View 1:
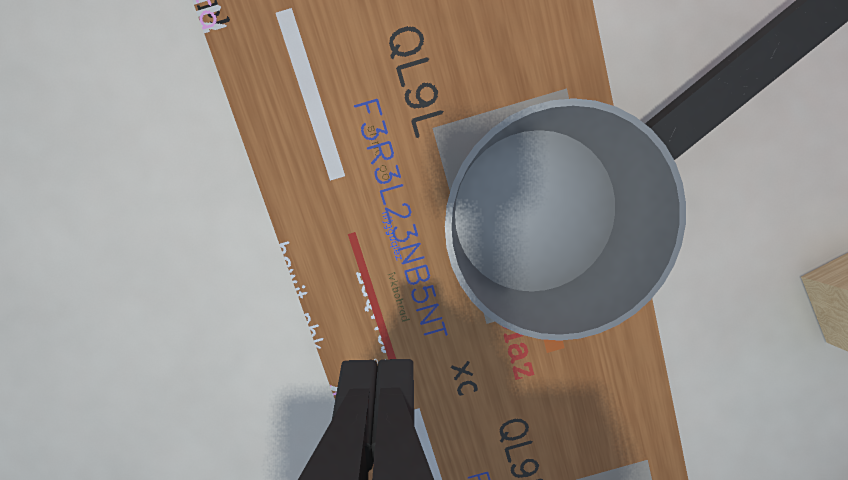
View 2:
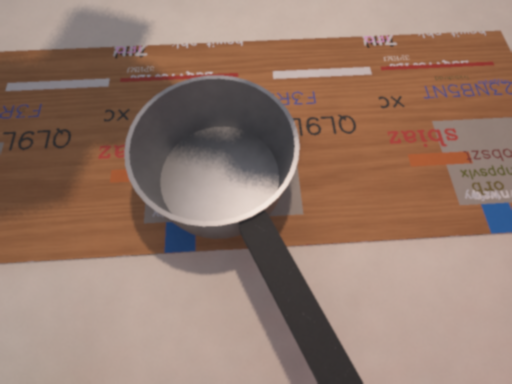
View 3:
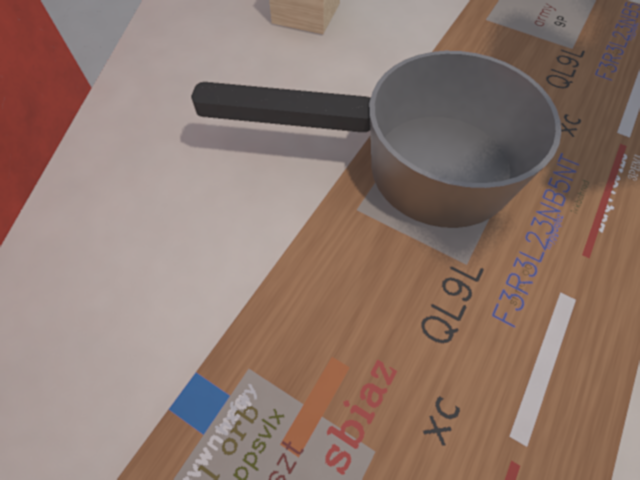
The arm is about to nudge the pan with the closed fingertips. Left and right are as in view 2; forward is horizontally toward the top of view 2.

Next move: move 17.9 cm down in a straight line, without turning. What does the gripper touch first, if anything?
The table
